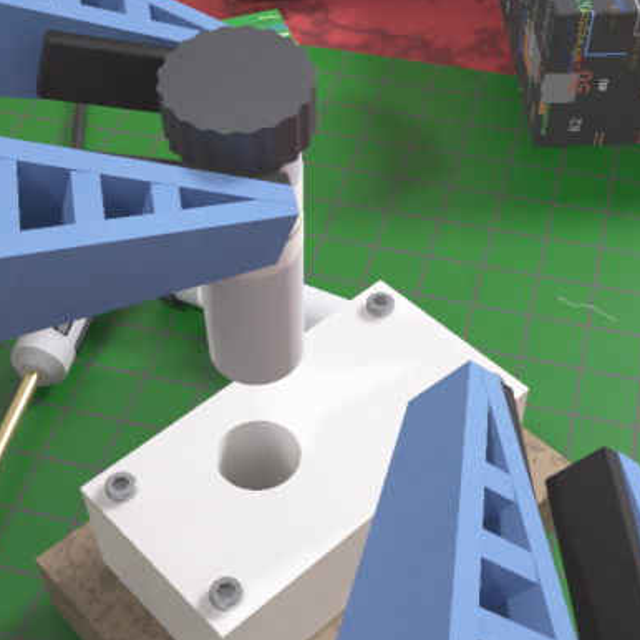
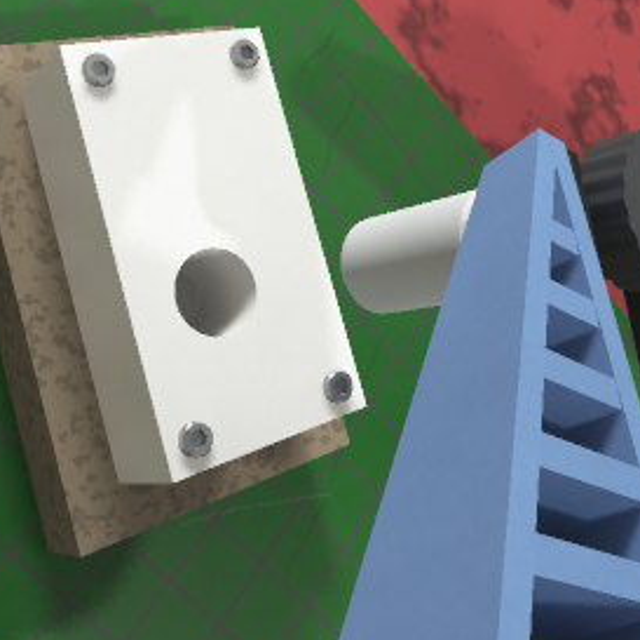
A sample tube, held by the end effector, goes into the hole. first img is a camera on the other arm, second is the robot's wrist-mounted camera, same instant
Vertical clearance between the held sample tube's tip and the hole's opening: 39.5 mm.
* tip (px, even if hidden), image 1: [257, 349]
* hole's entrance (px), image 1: [258, 454]
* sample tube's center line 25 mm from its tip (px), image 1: [249, 244]
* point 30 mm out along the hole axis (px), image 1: [248, 349]
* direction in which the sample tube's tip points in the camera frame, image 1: [0.01, 0.55, 0.84]
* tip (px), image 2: [375, 266]
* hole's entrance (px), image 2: [216, 291]
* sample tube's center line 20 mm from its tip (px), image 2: [464, 247]
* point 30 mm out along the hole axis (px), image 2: [296, 262]
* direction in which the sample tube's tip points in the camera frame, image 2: [-0.64, 0.21, 0.73]
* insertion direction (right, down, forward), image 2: [-0.57, 0.26, 0.78]
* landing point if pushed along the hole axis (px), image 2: [258, 302]
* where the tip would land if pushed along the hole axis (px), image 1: [268, 491]
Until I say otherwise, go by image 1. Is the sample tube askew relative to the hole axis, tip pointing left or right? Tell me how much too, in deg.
0 degrees
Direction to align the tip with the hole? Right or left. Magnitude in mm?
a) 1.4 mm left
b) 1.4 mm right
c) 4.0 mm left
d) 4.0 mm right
a
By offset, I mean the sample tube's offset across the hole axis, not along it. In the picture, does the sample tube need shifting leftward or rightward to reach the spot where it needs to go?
It needs shifting leftward.
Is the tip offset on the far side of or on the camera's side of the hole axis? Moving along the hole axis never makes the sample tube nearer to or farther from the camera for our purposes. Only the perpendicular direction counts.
camera's side
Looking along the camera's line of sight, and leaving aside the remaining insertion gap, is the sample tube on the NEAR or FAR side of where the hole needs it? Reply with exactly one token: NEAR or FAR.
NEAR
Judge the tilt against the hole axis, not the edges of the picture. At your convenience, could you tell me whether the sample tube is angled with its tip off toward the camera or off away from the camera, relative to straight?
Away
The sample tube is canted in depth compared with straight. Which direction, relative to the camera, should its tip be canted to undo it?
Toward the camera
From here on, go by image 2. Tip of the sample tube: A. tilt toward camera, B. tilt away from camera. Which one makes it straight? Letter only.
B
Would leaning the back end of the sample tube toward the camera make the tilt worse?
No
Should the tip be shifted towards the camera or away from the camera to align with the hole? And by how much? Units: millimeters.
7.5 mm towards
